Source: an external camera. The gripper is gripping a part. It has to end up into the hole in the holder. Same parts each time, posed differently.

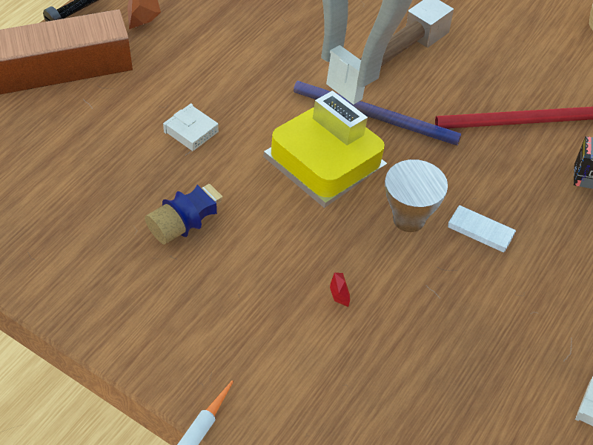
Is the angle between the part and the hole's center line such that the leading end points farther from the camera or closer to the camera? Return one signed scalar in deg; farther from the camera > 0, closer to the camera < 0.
0

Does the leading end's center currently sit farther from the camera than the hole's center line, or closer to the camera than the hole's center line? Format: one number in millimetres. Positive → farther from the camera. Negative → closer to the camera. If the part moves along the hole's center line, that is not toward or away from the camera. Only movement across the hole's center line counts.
0.0

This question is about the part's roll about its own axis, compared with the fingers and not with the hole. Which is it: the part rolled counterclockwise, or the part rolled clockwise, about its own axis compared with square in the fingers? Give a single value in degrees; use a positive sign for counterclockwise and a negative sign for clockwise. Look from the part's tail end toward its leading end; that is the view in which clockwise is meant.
0

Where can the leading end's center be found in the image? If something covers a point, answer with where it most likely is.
[344, 92]

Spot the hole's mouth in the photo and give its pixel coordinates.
[341, 108]

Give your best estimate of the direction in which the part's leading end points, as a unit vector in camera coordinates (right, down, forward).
[-0.09, 0.66, 0.74]

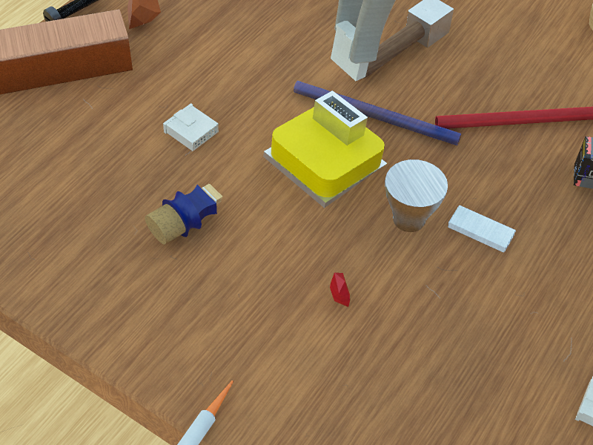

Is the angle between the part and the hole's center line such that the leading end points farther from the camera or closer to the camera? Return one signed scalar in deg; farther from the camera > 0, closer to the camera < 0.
2

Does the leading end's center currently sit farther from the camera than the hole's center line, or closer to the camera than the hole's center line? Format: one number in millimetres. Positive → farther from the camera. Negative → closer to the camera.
5.7

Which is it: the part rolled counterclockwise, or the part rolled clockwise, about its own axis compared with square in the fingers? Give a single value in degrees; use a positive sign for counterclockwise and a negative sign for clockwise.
23

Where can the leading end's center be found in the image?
[347, 68]

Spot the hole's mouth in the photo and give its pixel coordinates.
[341, 108]

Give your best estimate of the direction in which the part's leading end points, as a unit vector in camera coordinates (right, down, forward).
[-0.12, 0.64, 0.76]

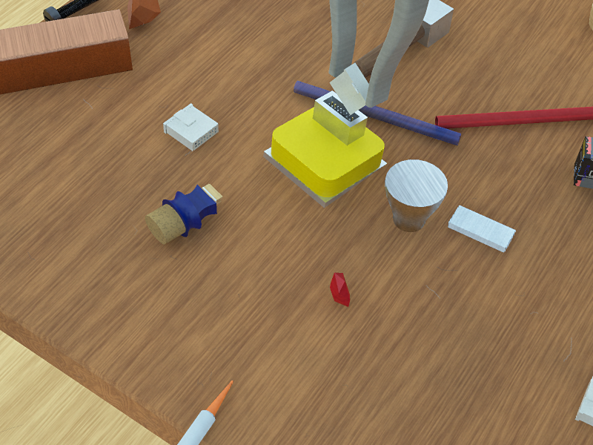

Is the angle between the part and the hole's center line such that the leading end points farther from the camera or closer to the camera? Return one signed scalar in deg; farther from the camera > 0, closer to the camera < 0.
29

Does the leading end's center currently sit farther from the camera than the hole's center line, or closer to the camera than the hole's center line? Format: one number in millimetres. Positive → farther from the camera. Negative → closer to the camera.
2.5

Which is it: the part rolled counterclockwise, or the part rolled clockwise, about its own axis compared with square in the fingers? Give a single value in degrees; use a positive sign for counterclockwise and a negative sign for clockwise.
2

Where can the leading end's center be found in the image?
[344, 96]

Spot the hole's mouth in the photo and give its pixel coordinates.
[341, 108]

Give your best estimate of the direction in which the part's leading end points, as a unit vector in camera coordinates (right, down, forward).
[-0.34, 0.15, 0.93]

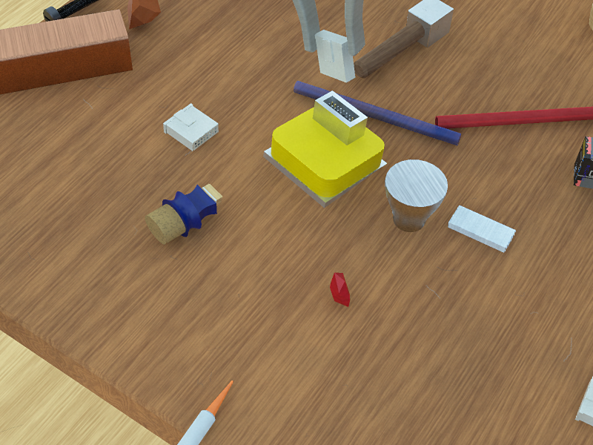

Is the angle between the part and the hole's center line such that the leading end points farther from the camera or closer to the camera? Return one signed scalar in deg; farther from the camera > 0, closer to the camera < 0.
-11

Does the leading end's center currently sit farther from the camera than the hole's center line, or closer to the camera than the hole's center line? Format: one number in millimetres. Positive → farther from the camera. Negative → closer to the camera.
10.6

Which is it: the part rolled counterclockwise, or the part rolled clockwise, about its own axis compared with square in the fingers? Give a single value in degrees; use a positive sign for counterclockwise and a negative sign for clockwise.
-22

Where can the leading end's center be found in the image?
[337, 75]

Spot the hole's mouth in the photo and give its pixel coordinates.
[341, 108]

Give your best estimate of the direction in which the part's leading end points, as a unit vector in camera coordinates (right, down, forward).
[0.15, 0.81, 0.57]

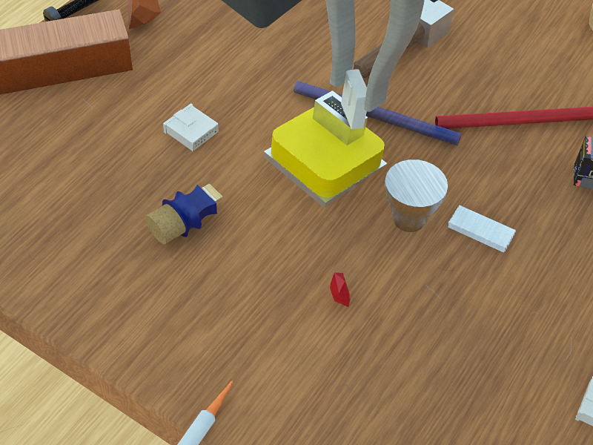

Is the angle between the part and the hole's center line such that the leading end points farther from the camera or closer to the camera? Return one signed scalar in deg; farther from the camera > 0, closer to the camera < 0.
0

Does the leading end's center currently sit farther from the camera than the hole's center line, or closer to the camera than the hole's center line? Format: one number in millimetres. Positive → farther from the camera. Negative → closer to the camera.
-7.7

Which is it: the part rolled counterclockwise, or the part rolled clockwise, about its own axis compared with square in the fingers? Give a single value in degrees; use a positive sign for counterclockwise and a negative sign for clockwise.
-29

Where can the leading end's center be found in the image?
[351, 115]

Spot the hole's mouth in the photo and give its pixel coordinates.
[341, 108]

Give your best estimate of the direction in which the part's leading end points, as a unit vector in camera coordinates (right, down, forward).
[-0.09, 0.66, 0.74]

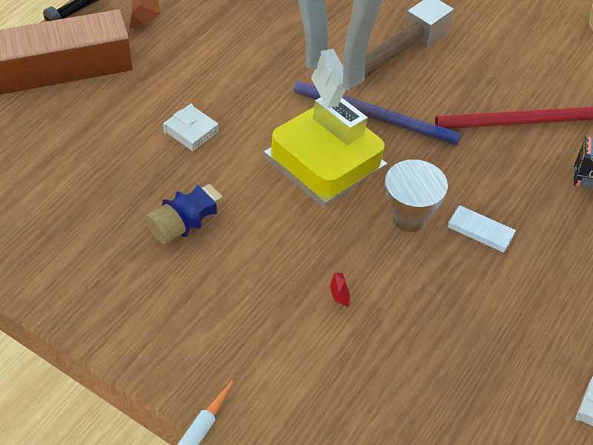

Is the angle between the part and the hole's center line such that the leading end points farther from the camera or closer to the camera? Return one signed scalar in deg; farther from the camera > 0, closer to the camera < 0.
10

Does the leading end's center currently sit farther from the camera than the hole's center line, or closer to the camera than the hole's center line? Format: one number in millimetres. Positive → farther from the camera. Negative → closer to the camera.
3.7

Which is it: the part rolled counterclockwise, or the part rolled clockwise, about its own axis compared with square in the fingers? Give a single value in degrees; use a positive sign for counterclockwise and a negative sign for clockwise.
-16

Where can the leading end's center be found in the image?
[324, 92]

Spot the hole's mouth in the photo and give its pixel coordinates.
[341, 108]

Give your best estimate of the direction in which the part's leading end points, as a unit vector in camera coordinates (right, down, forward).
[-0.25, 0.49, 0.84]
